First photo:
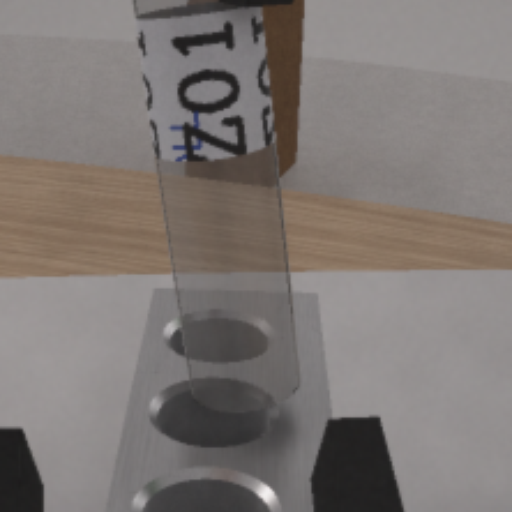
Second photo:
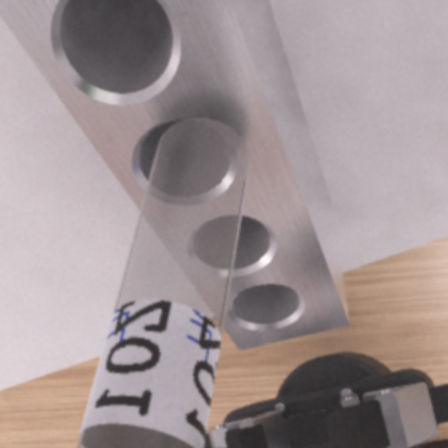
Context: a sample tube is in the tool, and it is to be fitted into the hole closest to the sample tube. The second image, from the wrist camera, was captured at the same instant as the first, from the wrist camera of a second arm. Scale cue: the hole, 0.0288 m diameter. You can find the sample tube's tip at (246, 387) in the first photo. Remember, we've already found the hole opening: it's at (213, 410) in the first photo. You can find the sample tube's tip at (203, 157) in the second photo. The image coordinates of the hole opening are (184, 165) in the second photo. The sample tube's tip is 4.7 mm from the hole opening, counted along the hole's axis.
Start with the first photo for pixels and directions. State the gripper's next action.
Swing the sample tube's tail end 8° to the right and 3° toward the viewer, pivoting on its tip. Shift the sample tube 8.2 mm to the left and 3.6 mm toward the viewer. Then push it straight in.

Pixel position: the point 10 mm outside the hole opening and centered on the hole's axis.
(213, 376)

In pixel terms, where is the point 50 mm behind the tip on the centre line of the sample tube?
(221, 197)

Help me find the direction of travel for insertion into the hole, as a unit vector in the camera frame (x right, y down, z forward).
[-0.04, 0.88, 0.47]

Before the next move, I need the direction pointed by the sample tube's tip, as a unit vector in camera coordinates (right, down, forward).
[0.10, 0.90, 0.43]

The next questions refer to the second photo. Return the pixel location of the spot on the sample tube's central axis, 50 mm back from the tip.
(174, 293)

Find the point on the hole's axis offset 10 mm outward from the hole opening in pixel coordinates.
(184, 188)

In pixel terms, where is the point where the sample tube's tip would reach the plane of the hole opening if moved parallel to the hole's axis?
(203, 146)

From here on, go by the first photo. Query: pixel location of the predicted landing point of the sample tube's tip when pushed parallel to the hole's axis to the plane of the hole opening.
(246, 403)

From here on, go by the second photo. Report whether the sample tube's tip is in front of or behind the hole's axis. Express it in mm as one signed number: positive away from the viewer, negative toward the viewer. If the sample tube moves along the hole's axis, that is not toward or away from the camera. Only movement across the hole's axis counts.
-6.8

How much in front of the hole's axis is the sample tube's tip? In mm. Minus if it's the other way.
6.8
